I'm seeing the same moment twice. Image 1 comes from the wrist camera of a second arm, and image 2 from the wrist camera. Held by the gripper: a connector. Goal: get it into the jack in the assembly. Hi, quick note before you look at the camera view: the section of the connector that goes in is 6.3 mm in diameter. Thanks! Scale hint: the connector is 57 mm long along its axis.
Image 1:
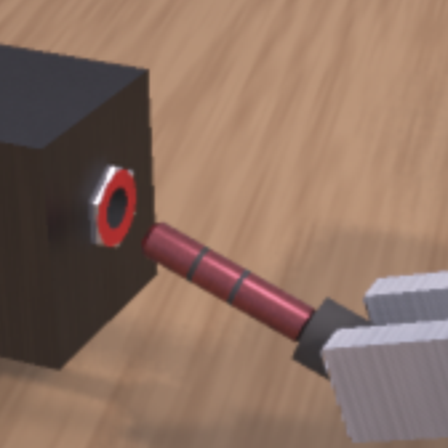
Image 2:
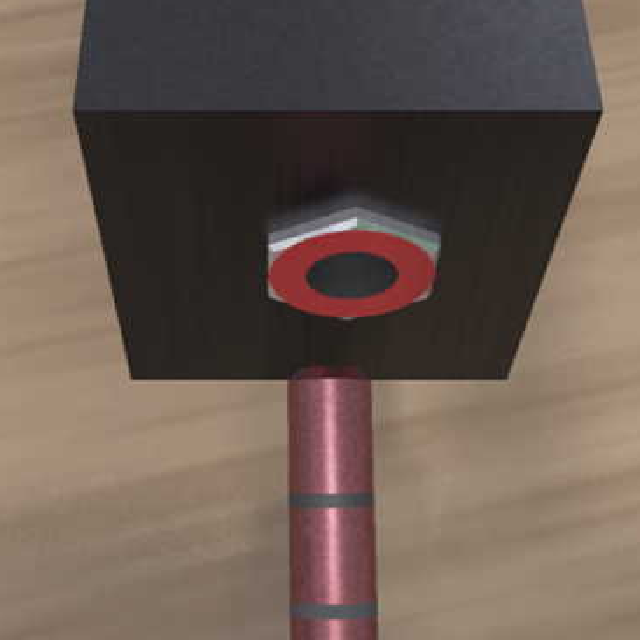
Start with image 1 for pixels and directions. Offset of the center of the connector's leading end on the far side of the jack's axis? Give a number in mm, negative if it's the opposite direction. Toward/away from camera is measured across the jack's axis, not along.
-0.1
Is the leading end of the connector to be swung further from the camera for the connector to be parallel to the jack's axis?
Yes
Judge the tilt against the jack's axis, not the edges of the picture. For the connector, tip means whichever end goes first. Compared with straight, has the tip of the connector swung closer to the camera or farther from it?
closer
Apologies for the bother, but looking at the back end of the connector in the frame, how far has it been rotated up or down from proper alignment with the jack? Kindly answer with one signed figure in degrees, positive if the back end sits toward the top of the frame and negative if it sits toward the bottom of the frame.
-18°
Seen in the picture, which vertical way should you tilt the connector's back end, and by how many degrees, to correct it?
Up, 18°
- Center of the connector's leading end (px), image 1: [148, 235]
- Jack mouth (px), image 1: [116, 208]
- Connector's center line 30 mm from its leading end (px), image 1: [310, 328]
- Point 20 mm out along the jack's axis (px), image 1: [230, 230]
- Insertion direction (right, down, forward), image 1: [-0.94, -0.19, 0.30]
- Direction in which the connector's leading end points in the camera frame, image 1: [-0.87, -0.49, 0.10]
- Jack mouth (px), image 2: [351, 275]
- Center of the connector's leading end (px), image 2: [329, 369]
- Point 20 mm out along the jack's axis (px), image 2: [362, 533]
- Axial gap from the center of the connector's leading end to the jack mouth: 6.4 mm
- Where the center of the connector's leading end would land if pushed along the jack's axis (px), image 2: [326, 295]
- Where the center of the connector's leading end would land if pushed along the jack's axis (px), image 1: [112, 228]
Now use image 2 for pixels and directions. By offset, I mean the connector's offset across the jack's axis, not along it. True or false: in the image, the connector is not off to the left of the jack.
False
